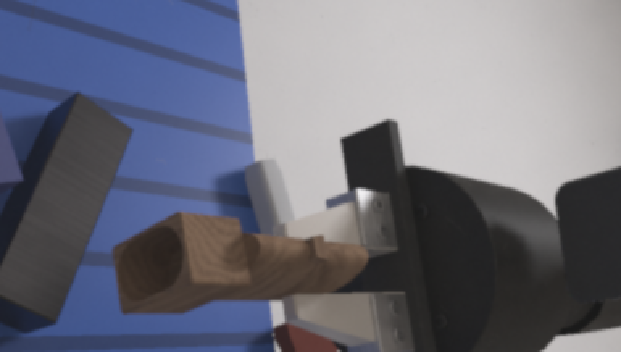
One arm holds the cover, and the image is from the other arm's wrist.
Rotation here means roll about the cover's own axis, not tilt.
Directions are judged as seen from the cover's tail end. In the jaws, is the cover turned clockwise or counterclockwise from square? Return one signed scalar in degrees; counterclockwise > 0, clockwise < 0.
-5
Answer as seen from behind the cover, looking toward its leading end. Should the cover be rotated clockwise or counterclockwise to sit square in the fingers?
Counterclockwise
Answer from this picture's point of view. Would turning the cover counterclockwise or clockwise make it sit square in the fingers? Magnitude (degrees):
Clockwise, 5°
